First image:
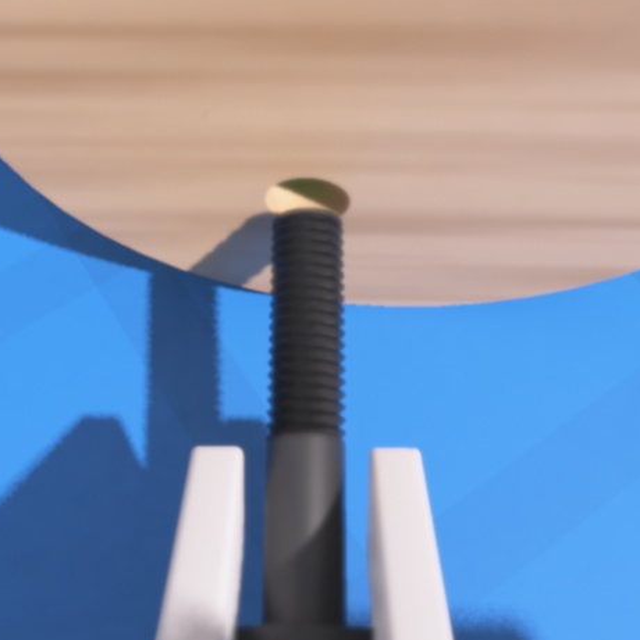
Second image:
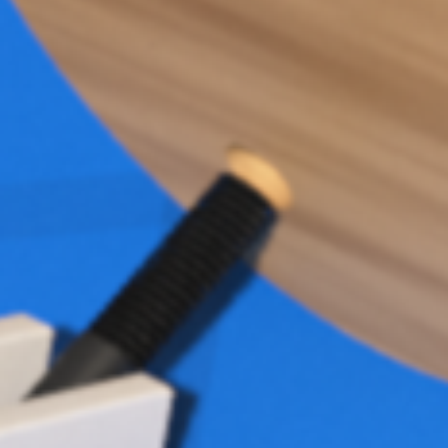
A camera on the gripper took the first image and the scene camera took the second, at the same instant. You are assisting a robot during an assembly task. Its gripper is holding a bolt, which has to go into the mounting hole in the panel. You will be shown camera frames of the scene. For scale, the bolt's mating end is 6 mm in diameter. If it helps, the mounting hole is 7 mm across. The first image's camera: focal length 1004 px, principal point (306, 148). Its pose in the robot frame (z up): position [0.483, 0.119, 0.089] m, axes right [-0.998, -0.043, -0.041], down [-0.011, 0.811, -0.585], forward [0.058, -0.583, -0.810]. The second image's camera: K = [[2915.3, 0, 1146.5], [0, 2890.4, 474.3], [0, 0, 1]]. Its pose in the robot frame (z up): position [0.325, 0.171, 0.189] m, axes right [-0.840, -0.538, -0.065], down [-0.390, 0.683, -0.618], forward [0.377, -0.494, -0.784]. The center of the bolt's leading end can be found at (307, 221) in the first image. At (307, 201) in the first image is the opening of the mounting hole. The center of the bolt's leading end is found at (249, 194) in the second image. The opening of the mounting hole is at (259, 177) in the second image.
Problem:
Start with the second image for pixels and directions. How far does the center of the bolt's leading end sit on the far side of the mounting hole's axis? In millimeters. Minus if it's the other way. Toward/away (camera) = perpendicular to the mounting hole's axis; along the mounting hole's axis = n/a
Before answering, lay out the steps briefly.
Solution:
The second image: tip at (249, 194), mounting hole at (259, 177)
The first image: tip at (307, 221), mounting hole at (307, 201)
Let g be the gap along the axis, d the offset away from the second image's camera, and s the offset downward in the second image
s ≈ 0.5 mm
In the second image it looks 1.6 mm out along the axis: 0.92 g + 0.38 d = 1.6
In the first image it looks 0.1 mm across the axis (right is positive): -0.64 d + 0.77 s = 0.1
Solving: g = 1.6 mm, d = 0.4 mm
So: +0.4
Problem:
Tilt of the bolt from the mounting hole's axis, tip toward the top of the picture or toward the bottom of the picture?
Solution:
Up
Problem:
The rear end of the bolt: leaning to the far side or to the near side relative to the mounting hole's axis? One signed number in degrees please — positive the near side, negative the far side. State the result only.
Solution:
-4
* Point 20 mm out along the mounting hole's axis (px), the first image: (296, 437)
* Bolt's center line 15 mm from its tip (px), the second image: (133, 328)
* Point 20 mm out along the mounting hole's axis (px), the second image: (86, 334)
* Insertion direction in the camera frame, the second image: [0.54, -0.68, 0.49]
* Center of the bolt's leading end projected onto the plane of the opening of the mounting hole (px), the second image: (261, 183)
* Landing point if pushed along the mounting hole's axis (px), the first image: (308, 205)
